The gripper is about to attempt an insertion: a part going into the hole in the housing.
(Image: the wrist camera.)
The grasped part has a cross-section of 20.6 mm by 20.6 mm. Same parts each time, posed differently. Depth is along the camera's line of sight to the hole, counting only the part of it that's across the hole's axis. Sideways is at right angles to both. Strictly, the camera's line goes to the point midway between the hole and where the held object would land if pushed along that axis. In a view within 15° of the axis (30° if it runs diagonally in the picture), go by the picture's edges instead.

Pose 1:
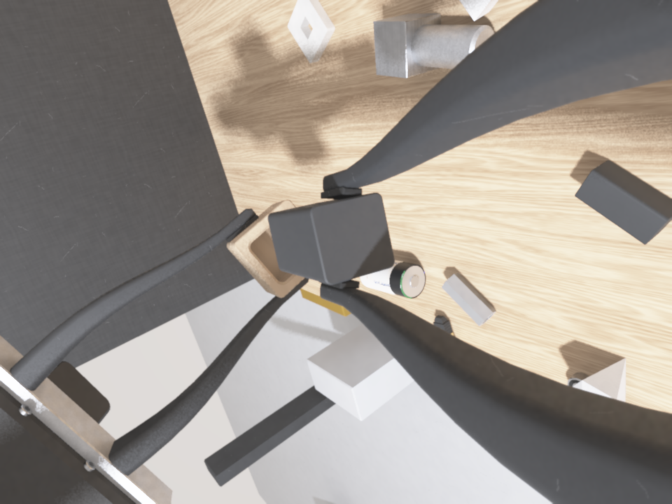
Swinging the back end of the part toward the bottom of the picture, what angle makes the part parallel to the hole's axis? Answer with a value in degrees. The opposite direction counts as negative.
-1
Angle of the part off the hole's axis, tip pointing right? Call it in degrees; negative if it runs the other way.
-1
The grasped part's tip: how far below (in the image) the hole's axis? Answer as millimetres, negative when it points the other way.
-4.4
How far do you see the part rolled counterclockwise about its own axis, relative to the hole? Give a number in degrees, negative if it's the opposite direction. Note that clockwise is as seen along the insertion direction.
-27
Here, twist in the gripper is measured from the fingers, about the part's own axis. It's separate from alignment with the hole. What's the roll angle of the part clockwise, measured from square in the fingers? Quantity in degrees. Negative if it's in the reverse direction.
-15
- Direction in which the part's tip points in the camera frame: [-0.37, -0.04, 0.93]

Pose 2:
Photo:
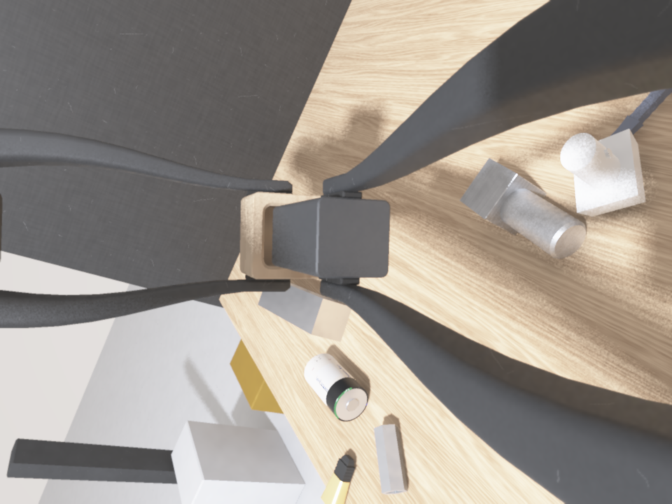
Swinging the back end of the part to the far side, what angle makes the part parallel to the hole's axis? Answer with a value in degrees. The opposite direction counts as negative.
0
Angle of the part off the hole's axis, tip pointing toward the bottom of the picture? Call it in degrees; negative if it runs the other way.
0
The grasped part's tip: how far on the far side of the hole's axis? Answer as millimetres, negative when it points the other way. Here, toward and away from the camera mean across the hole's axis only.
0.0
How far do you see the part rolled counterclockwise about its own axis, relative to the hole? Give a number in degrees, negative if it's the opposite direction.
0
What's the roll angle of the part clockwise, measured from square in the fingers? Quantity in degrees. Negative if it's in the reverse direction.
0
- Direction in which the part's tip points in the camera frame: [-0.37, -0.04, 0.93]

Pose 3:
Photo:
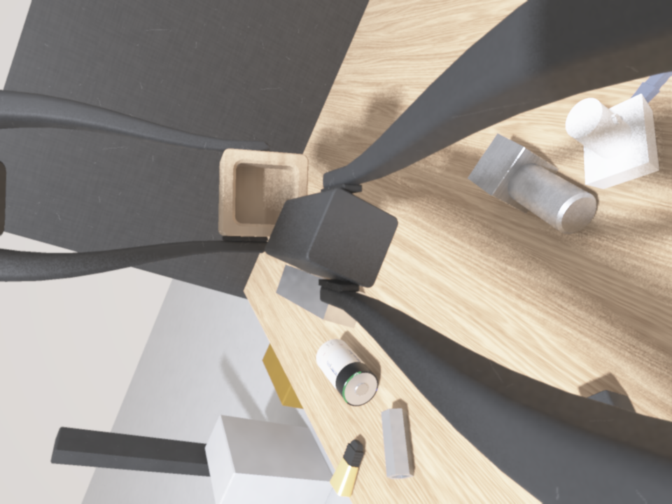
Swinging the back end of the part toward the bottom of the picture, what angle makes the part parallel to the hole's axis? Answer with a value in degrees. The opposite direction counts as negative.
0
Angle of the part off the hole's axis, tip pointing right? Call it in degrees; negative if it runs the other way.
-5
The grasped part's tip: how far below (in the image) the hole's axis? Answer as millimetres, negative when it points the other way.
15.6
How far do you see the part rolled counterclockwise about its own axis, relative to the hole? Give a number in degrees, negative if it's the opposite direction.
-23
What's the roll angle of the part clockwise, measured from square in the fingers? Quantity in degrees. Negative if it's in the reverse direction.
23
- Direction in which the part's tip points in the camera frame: [-0.37, -0.04, 0.93]

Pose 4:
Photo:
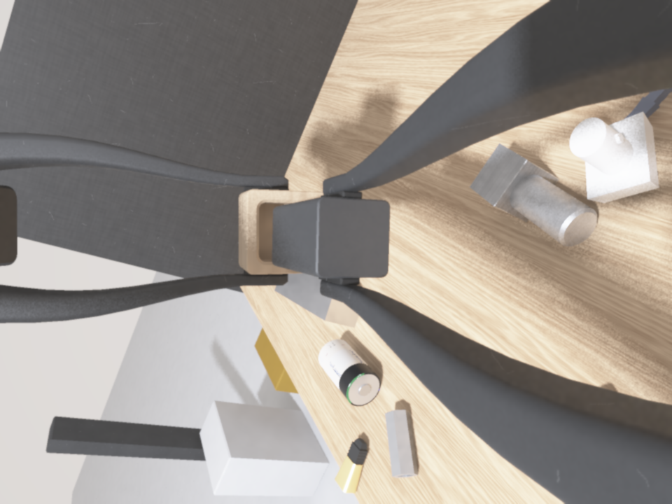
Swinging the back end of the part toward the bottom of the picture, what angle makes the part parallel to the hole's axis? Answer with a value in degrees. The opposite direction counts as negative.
2
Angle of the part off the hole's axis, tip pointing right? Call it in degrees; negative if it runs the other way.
-3
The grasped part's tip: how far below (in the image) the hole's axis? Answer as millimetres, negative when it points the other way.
1.2
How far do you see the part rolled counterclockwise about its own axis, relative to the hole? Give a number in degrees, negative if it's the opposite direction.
-1
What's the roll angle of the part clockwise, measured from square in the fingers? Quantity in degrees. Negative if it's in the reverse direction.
0
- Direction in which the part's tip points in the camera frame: [-0.37, -0.04, 0.93]

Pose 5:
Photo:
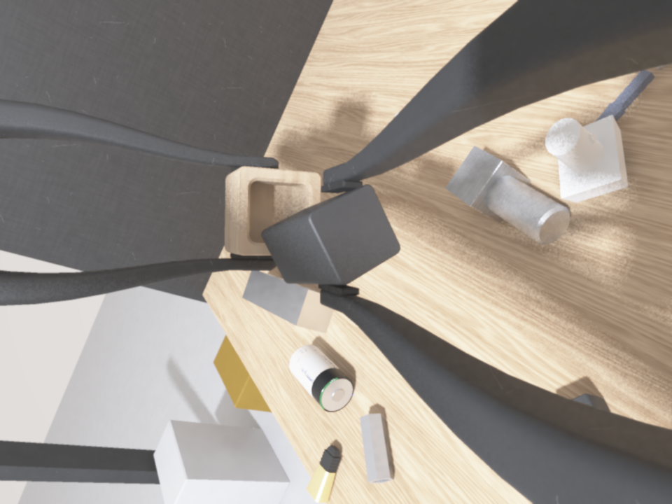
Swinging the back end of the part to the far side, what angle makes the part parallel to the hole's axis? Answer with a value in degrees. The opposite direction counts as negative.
-1
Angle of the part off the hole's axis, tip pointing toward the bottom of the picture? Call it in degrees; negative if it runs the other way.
5
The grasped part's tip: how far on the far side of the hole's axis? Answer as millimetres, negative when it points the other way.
3.7
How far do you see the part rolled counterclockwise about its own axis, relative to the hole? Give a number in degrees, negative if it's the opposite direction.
28
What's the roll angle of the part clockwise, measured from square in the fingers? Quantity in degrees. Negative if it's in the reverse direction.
-28
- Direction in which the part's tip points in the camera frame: [-0.40, 0.05, 0.91]

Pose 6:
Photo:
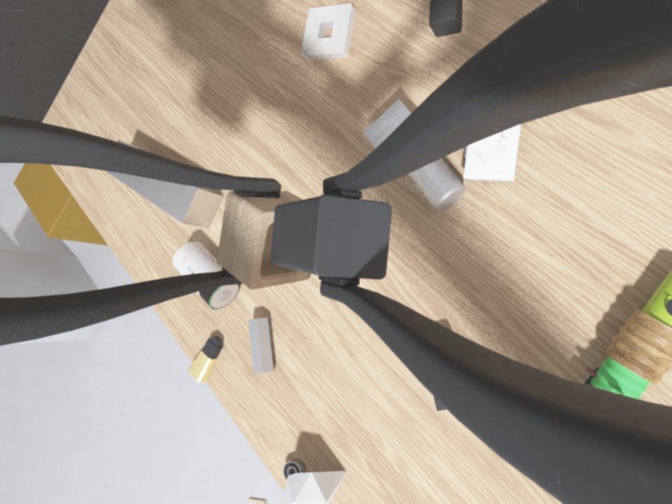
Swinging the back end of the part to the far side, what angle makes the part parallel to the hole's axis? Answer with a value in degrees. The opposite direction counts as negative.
32
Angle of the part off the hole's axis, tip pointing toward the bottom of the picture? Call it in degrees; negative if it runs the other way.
8
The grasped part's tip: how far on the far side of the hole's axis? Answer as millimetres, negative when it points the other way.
-10.4
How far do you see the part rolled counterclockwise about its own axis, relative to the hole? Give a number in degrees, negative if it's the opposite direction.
-4
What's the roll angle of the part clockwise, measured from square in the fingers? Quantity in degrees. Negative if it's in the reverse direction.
4
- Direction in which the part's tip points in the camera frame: [-0.37, -0.04, 0.93]

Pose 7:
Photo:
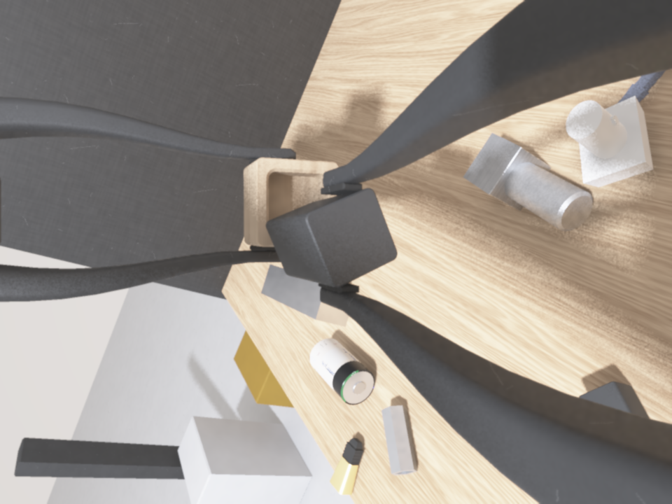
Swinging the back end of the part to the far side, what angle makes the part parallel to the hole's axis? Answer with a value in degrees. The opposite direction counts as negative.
1
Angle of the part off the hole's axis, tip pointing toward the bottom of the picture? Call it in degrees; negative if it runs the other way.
1
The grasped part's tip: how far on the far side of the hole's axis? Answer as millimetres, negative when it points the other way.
-1.6
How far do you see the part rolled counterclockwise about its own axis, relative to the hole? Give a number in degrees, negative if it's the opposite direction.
23
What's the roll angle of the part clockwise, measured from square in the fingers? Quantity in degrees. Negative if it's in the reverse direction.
-25
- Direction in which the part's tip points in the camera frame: [-0.36, -0.02, 0.93]

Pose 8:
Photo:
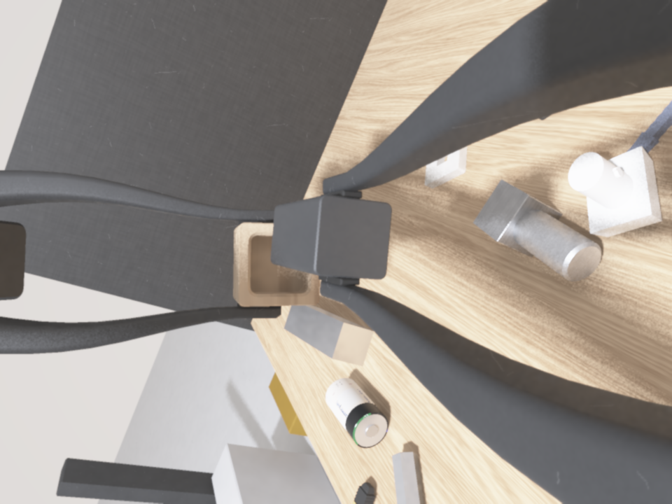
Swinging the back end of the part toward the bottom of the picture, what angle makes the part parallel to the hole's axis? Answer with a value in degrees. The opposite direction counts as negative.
-3
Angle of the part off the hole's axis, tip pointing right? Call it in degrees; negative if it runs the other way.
-5
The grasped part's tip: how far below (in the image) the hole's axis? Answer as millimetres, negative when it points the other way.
-9.9
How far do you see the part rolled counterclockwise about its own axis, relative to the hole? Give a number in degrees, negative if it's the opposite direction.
-4
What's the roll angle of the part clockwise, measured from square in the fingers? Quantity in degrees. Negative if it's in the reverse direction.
4
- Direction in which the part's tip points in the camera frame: [-0.37, -0.04, 0.93]
